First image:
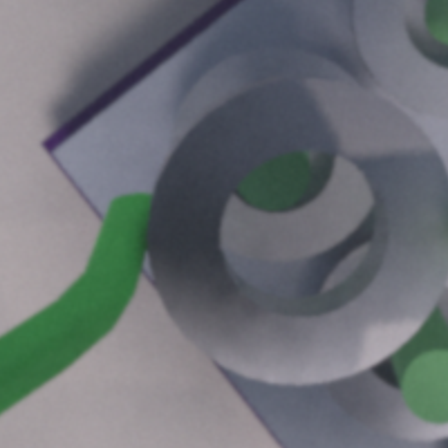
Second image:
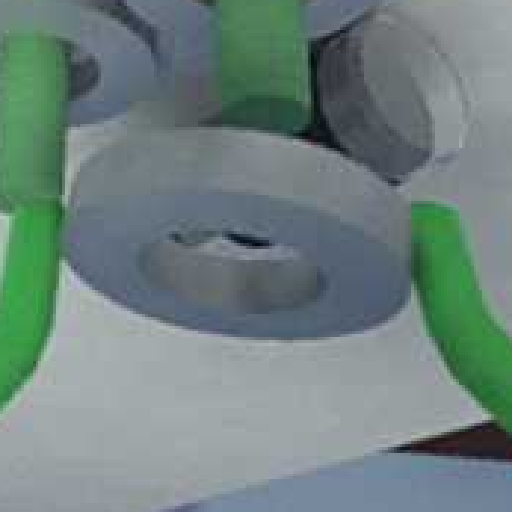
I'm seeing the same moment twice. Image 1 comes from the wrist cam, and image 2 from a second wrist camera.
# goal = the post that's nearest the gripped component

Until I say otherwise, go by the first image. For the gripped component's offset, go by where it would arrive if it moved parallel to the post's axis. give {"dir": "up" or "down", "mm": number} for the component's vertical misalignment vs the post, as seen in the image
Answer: {"dir": "down", "mm": 5}

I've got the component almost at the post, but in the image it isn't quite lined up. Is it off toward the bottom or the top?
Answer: bottom

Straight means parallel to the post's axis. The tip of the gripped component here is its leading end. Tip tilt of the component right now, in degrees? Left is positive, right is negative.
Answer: +9°

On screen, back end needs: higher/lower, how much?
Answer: Higher, 3°

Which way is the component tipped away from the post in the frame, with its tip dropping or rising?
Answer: rising

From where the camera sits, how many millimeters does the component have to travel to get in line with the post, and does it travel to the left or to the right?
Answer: 4 mm, to the left

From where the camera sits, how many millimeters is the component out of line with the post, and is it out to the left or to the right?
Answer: 4 mm, to the right
